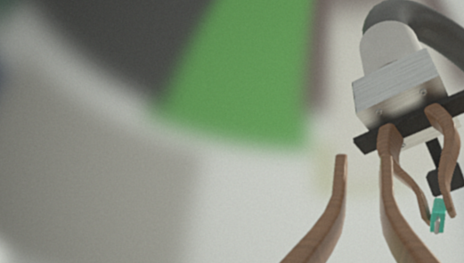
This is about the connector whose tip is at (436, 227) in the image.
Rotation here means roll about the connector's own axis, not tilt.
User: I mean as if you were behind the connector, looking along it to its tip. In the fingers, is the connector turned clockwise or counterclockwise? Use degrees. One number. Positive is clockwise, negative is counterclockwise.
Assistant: -27
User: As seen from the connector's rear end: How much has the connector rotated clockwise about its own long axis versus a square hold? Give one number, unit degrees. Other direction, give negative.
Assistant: -27
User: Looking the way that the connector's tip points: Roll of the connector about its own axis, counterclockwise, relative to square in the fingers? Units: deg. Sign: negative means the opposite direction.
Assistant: 27
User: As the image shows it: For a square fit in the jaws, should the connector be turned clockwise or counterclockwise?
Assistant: counterclockwise
